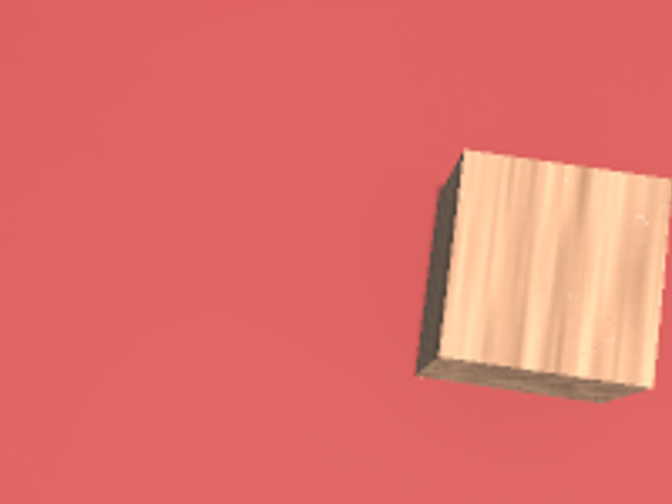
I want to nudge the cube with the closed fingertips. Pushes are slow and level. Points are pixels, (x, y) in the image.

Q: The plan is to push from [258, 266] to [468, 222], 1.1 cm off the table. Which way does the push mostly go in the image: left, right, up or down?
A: right

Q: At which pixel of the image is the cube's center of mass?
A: [536, 283]

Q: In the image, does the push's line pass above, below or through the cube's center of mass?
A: Above it

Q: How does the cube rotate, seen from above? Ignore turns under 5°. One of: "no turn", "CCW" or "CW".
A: CW
